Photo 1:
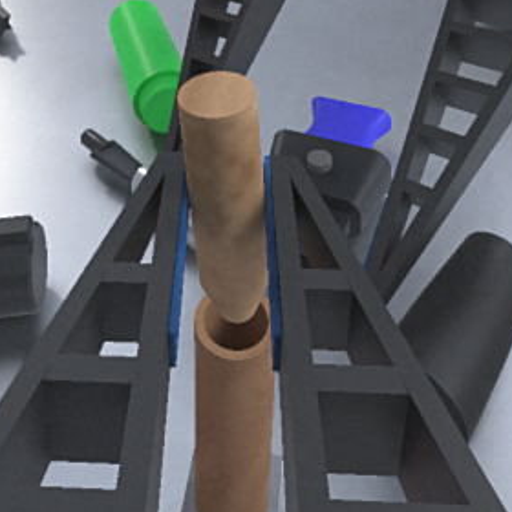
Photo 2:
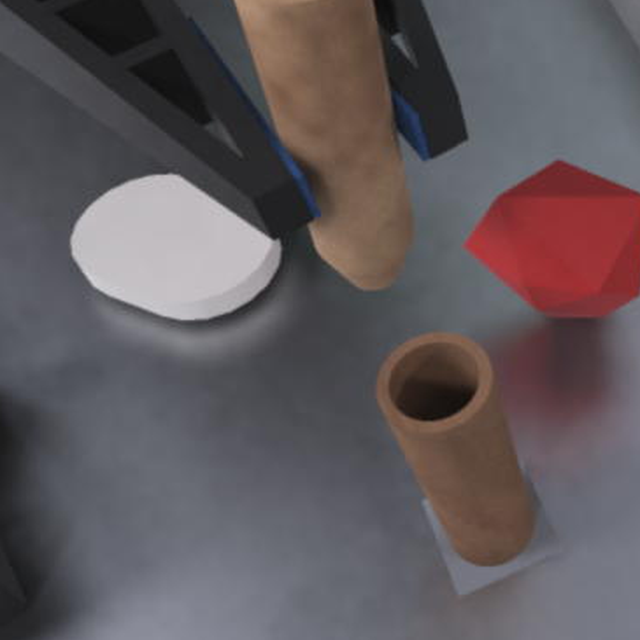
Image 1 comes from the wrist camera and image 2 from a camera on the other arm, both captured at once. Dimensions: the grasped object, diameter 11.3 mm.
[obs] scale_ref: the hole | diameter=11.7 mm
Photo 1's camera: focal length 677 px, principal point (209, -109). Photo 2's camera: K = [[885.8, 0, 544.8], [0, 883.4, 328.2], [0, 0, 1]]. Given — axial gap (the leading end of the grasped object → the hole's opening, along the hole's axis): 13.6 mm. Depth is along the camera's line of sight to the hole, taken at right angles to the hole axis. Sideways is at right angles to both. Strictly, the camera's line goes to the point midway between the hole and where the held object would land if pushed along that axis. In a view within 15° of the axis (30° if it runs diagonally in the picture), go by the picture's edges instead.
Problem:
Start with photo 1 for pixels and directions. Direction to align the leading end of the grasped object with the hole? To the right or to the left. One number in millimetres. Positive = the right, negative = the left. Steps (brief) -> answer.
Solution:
Leading end at (237, 305), hole at (235, 319)
Gap along the axis ≈ 13.6 mm
Pushed straight in, it lands at (236, 367)
Its miss has a component of 1.7 px to the right
Scale that way ≈ 5.81 px/mm
Offset = 1.7 / 5.81 = 0.3 mm
Answer: -0.3
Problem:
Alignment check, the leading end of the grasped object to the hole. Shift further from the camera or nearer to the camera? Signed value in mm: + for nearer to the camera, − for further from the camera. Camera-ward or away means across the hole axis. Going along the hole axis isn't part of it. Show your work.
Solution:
Photo 1: leading end at (237, 305), hole at (235, 319)
Photo 2: leading end at (374, 271), hole at (434, 380)
Let g be the gap along the axis, d the offset away from photo 1's camera, and s the offset to the right in photo 1
s ≈ 0.3 mm
In photo 1 it looks 1.9 mm out along the axis: 0.63 g + 0.77 d = 1.9
In photo 2 it looks 14.7 mm out along the axis: 0.55 g - 0.82 d - 0.14 s = 14.7
Solving: g = 13.7 mm, d = -8.8 mm
Answer: -8.8
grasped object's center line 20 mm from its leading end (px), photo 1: (227, 203)
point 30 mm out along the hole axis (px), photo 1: (238, 183)
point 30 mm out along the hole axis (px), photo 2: (371, 223)
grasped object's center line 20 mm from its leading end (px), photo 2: (341, 142)
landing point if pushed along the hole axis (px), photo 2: (401, 335)
